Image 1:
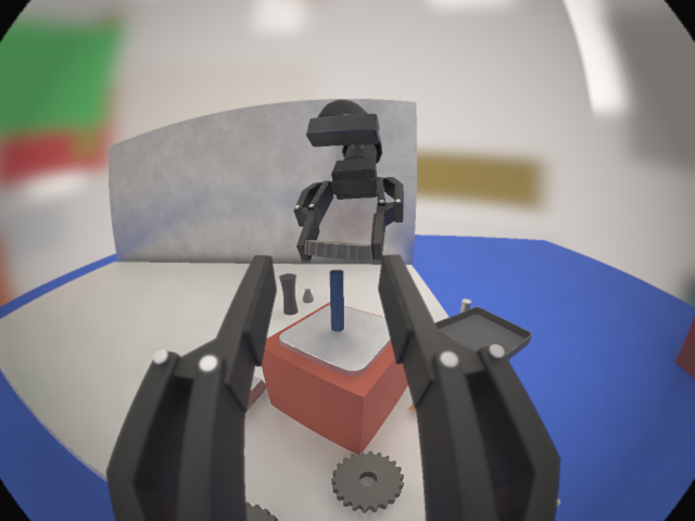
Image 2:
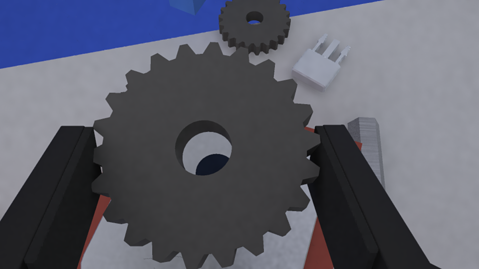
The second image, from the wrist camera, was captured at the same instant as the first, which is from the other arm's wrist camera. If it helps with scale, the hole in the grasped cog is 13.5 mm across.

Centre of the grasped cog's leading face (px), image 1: (338, 255)
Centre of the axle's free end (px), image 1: (336, 271)
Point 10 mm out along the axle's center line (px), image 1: (336, 260)
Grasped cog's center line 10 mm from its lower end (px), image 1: (339, 243)
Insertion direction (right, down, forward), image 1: [0.00, 0.96, 0.28]
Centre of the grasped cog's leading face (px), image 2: (208, 156)
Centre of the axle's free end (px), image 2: (215, 172)
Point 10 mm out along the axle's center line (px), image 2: (213, 159)
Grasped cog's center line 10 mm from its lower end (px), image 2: (203, 147)
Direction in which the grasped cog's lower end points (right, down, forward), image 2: [0.04, 0.26, 0.96]
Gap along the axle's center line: 13.6 mm
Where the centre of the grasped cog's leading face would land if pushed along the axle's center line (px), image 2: (211, 175)
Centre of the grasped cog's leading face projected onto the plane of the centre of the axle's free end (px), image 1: (338, 271)
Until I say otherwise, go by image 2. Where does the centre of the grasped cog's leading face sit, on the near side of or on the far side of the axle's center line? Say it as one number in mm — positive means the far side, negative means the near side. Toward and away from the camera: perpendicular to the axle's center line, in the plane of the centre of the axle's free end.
-0.6
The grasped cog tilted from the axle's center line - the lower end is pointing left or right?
Right
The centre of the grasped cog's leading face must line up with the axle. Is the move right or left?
Right
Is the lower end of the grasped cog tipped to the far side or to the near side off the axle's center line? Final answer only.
Far side
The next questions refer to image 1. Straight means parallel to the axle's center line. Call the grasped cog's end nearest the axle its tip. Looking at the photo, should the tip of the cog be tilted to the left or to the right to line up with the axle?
To the right.
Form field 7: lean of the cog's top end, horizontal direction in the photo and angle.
Right, 5°
